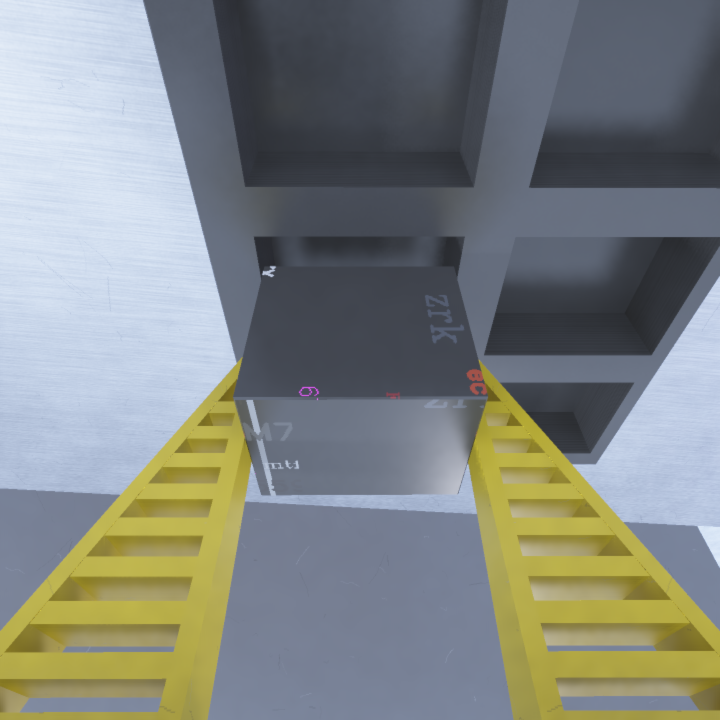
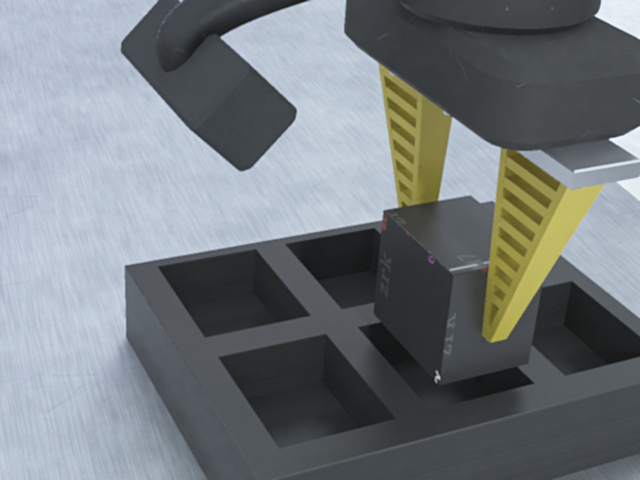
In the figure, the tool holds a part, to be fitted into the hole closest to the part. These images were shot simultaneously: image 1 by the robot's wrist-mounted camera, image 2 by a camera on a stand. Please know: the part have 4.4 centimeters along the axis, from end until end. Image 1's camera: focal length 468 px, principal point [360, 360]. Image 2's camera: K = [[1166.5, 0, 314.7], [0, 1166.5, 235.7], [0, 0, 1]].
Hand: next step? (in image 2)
It's lined up and straight, so guide it straight in.

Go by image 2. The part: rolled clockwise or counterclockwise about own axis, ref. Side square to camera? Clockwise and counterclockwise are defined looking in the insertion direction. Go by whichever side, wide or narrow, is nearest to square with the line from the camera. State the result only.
counterclockwise
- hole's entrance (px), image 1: [359, 302]
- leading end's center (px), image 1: [359, 320]
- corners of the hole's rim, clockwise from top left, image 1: [253, 236], [464, 236], [443, 355], [274, 355]
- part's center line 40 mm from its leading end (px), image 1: [360, 437]
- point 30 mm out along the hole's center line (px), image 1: [359, 378]
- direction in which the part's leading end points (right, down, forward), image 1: [-0.01, -0.71, 0.71]
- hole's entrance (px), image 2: [443, 354]
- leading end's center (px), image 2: [448, 338]
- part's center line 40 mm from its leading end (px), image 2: [461, 242]
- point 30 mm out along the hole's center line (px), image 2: [452, 284]
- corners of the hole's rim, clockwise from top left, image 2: [357, 327], [455, 306], [534, 383], [430, 410]
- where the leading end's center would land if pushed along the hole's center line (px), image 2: [446, 353]
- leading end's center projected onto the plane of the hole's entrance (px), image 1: [359, 306]

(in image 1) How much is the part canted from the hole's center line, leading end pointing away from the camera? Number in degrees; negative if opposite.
0
